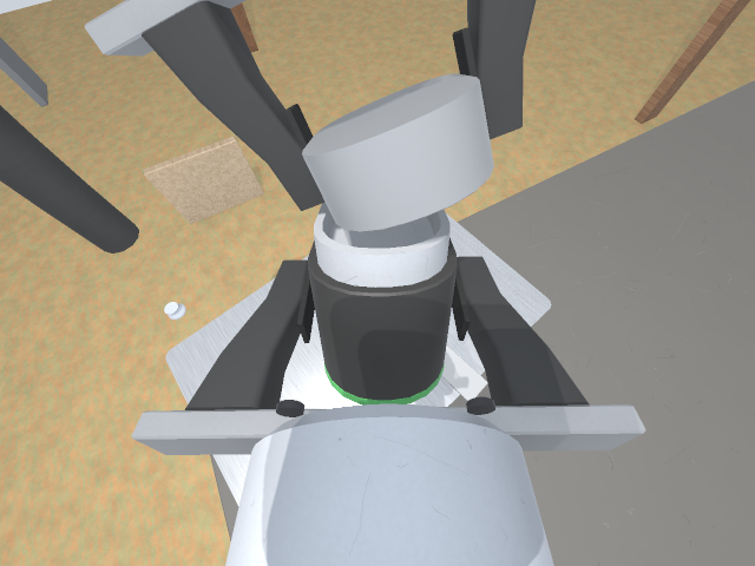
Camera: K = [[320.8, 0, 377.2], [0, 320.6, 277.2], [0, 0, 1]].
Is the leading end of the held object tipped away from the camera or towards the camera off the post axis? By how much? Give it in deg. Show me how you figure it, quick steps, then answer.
If it were straight, the held object would be seen about 73° from end-on
It's seen about 72° from end-on
Its rear end leans 73 - 72 = 1° towards the camera, so its leading end points away from the camera
So: 1° away
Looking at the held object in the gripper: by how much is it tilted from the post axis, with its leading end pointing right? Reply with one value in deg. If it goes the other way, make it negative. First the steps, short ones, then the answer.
Leading end at (406, 177)
10 mm back along its center line: (395, 143)
If it were straight, that would be at (407, 141)
The difference has a component of 12.0 px left
At about 3.62 px/mm, that's 12.0 / 3.62 = 3.3 mm
Its rear end leans asin(3.3 / 10) = 19° that way, so its leading end points right
So: 19
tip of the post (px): (381, 209)
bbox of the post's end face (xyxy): [313, 181, 450, 255]
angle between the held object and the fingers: 0°
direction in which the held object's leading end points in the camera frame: [0.35, 0.77, 0.53]
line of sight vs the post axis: 67°
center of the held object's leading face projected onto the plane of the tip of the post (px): (405, 209)
